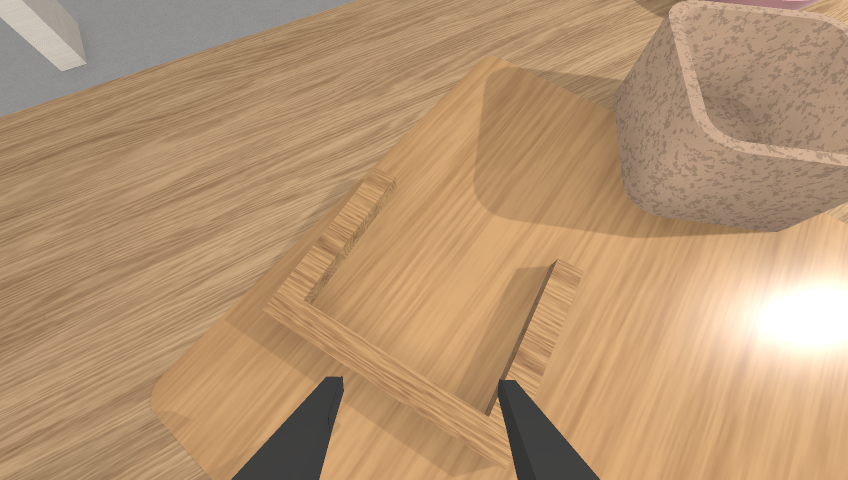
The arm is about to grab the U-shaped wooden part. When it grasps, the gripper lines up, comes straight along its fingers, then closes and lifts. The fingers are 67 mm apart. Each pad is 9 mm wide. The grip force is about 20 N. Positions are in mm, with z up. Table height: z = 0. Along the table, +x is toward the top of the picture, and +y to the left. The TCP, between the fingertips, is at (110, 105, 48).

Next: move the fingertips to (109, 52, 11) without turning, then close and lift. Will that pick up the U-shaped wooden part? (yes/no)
no
